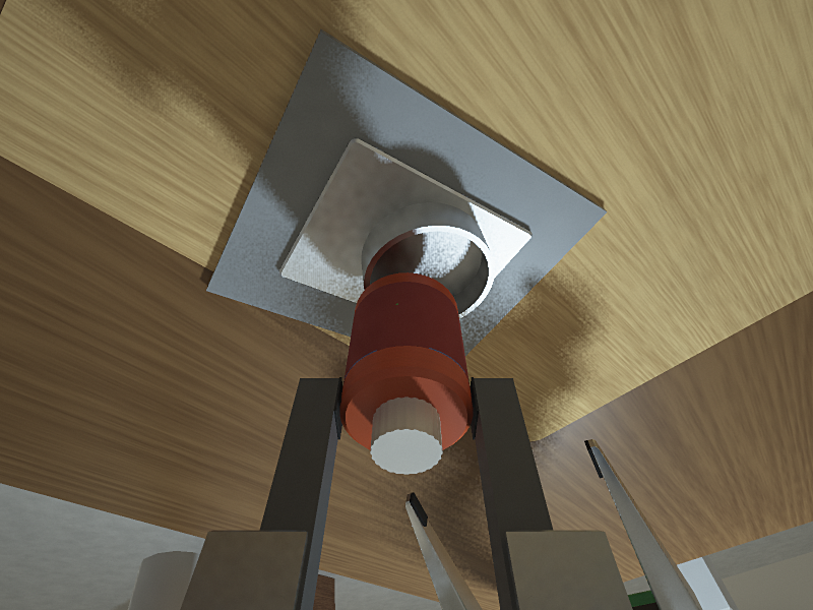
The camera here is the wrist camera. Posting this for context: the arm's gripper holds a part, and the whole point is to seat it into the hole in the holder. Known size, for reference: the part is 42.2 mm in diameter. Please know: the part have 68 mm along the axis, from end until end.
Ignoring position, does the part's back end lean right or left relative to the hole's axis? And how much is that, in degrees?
Left, 6°

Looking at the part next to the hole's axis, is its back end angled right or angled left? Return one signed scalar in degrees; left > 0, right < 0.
+6

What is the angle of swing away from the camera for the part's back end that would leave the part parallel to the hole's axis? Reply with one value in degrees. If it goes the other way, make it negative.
+9

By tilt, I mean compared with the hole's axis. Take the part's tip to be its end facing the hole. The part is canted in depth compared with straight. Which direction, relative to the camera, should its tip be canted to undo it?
Toward the camera

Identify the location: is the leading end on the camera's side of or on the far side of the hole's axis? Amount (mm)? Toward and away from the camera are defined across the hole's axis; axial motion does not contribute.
Far side, 11 mm
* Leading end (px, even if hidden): (406, 313)
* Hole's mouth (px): (429, 282)
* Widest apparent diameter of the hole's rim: 121 px
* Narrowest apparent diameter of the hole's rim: 90 px
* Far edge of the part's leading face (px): (414, 348)
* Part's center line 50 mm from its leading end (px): (406, 406)
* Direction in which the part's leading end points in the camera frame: [0.00, -0.58, 0.81]
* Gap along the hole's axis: 4 mm
